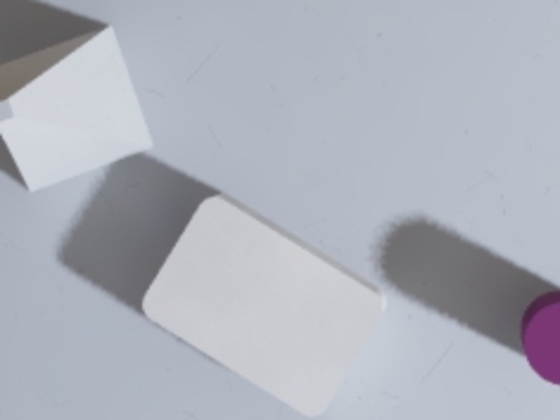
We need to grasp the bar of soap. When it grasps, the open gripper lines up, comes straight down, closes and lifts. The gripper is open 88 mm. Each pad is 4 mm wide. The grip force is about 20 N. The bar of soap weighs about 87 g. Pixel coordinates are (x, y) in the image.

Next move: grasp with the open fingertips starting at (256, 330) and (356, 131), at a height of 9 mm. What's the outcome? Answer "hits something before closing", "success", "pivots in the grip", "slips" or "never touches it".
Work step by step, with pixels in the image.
Way in: a finger hits the bar of soap at (245, 334).
Answer: hits something before closing
